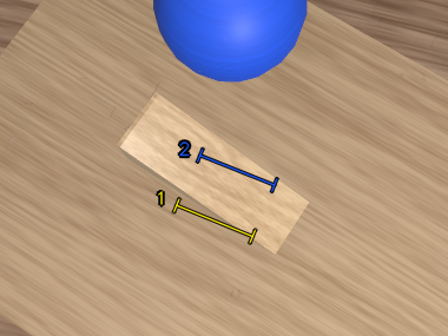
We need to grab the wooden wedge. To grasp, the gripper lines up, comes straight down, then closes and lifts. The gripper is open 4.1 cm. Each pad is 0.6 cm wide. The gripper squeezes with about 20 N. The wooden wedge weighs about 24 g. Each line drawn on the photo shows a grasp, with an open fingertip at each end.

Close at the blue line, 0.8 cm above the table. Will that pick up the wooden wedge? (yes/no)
no
